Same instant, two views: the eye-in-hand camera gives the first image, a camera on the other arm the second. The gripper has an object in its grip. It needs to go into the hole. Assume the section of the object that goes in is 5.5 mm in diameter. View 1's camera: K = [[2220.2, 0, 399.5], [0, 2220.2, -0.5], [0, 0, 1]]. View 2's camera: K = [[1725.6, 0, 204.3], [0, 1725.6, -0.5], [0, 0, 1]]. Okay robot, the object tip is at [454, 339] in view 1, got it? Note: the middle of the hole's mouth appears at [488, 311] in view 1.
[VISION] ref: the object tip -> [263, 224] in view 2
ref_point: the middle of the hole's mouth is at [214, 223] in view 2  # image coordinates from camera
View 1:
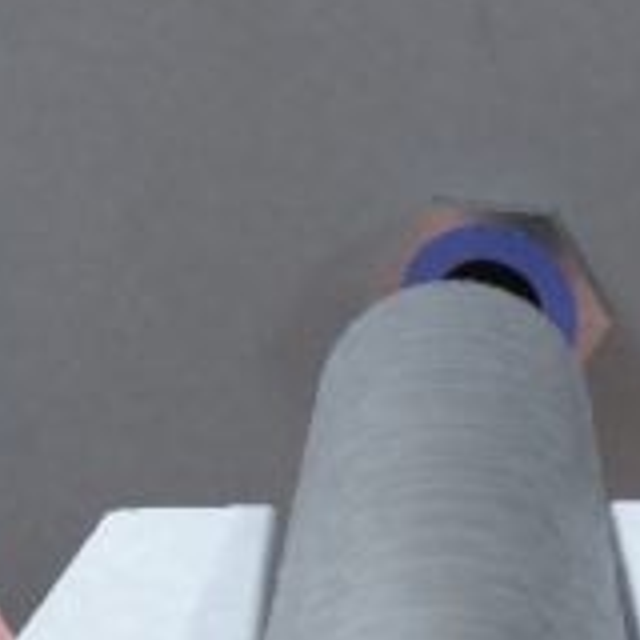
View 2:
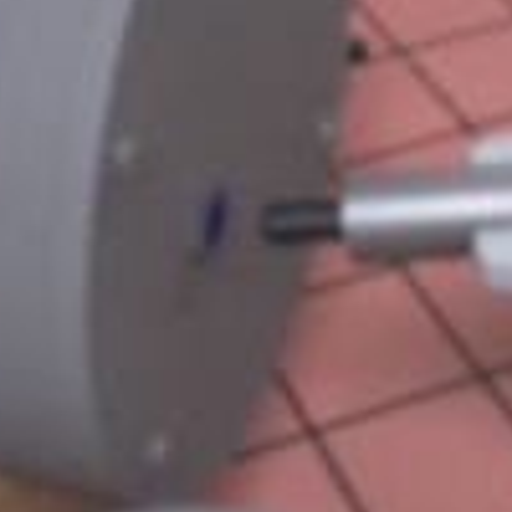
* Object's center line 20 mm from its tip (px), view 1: [450, 488]
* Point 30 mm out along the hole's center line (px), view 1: [300, 607]
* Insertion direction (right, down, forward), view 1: [0.28, -0.25, 0.93]
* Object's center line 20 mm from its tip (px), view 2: [420, 214]
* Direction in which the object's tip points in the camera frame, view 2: [-0.98, 0.09, 0.19]
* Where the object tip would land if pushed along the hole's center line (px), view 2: [214, 215]
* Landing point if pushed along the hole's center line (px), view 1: [488, 287]
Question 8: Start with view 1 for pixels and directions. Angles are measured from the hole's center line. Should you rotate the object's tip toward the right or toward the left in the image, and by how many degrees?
Toward the right, 14°
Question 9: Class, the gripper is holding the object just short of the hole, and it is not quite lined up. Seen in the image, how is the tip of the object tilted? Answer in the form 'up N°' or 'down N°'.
down 7°
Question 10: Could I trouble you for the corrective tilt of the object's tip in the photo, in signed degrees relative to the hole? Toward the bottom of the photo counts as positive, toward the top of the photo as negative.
-7°
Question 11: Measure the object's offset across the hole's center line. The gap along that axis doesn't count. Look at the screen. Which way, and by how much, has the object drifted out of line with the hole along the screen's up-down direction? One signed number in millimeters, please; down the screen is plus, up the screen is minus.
-1 mm
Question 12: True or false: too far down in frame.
False
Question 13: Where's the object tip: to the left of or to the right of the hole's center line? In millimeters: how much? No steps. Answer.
0 mm
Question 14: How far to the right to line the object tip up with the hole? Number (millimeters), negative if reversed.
0
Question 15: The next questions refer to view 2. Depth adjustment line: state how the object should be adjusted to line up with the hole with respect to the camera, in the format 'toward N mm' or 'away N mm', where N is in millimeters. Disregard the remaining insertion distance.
away 1 mm
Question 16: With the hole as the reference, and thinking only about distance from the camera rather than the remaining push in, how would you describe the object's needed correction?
Further from the camera
